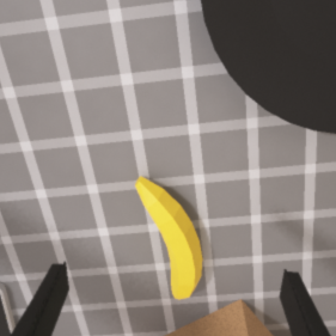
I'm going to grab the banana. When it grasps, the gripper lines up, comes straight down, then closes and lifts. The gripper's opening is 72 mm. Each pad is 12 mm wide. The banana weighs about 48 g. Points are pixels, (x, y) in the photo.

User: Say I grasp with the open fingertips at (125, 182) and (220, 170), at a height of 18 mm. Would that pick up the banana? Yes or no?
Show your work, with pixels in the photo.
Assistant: Way in: clear.
Between the pads: nothing. They close 11 mm short of it.
Answer: No
